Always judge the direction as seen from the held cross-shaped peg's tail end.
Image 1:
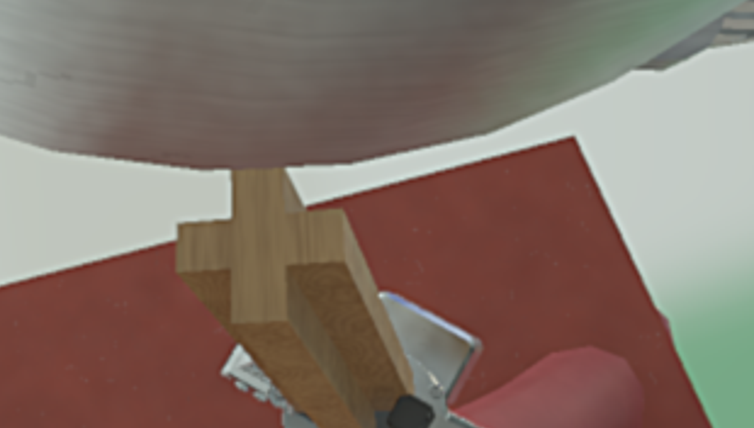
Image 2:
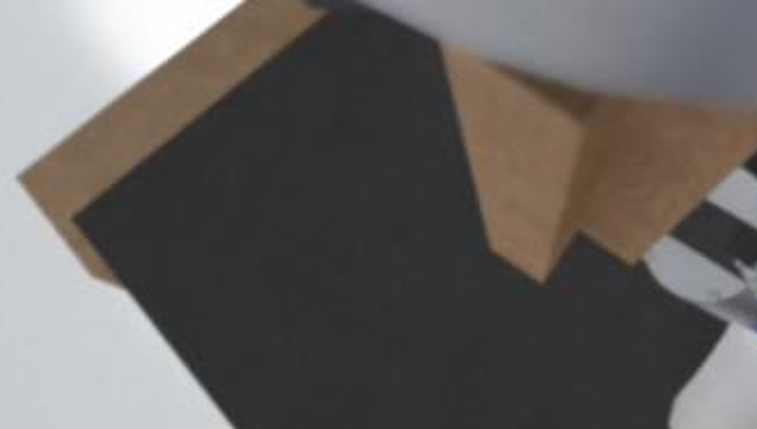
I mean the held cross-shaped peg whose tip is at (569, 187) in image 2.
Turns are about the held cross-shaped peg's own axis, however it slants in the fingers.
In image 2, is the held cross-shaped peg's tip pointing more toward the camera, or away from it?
away

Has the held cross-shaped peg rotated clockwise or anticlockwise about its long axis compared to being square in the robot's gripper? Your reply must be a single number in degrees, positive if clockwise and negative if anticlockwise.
+31
